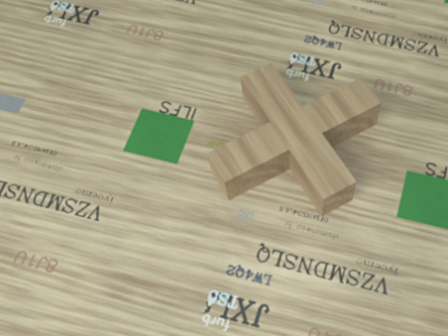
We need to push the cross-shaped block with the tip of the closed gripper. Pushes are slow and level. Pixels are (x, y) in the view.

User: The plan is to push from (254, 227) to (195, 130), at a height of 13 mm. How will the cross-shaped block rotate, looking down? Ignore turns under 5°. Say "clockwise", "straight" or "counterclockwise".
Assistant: clockwise
